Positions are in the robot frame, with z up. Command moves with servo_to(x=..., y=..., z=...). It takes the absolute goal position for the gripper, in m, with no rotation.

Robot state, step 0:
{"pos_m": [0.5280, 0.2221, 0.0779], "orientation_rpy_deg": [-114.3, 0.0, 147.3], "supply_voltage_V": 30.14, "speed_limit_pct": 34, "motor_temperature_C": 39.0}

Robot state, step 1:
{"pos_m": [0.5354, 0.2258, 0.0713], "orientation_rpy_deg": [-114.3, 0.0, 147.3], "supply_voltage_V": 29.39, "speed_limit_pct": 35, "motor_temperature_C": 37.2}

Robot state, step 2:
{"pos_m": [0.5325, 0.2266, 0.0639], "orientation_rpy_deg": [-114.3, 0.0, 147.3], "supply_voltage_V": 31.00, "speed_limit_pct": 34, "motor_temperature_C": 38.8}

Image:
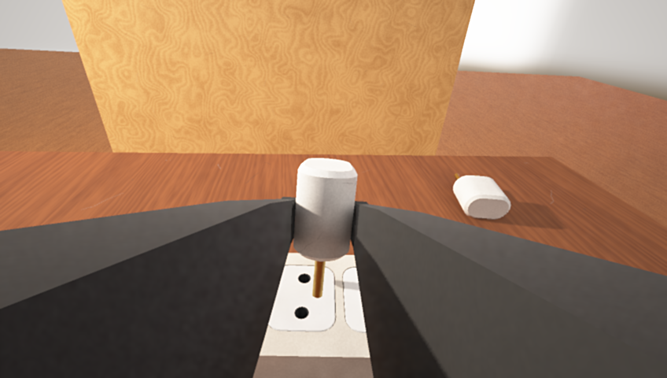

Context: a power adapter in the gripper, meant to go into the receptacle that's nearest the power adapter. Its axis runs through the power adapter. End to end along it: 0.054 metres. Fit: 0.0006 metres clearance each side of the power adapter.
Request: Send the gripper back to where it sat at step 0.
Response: servo_to(x=0.5280, y=0.2221, z=0.0779)
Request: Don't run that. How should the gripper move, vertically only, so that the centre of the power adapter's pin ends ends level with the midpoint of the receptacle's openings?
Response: servo_to(x=0.5325, y=0.2266, z=0.0568)
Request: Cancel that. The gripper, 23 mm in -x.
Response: servo_to(x=0.5095, y=0.2266, z=0.0639)
